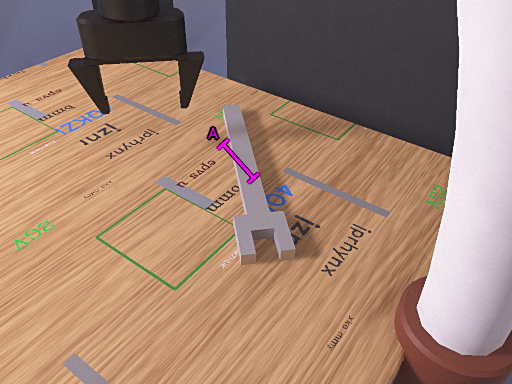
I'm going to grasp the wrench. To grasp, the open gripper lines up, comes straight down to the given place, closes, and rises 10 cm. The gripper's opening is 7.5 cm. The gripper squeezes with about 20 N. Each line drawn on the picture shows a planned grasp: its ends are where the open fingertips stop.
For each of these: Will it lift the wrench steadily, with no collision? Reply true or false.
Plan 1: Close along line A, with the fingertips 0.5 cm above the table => false
